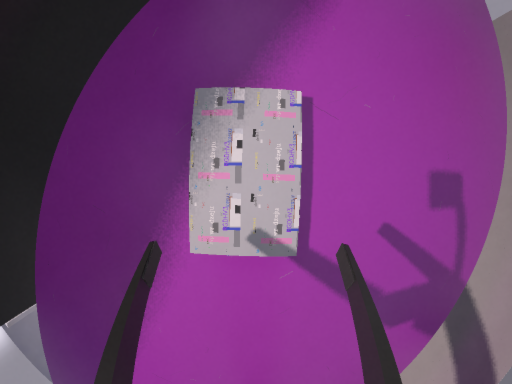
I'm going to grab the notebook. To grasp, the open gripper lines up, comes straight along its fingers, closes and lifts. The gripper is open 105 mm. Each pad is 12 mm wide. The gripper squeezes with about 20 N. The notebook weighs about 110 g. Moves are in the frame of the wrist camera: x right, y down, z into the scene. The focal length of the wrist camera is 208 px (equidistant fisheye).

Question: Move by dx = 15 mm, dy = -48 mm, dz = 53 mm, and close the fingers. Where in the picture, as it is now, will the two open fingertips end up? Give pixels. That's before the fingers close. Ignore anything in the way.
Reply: [204, 172] and [331, 175]

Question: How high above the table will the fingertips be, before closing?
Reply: 7 mm

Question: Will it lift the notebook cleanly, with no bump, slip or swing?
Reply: No.

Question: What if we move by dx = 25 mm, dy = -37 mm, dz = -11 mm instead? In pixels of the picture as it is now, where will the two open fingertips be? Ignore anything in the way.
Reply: [191, 181] and [385, 186]

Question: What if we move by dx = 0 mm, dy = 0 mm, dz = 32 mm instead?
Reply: [178, 235] and [322, 237]

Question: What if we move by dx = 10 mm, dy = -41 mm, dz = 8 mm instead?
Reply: [177, 175] and [348, 179]

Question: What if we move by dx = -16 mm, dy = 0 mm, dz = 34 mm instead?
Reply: [160, 234] and [300, 238]
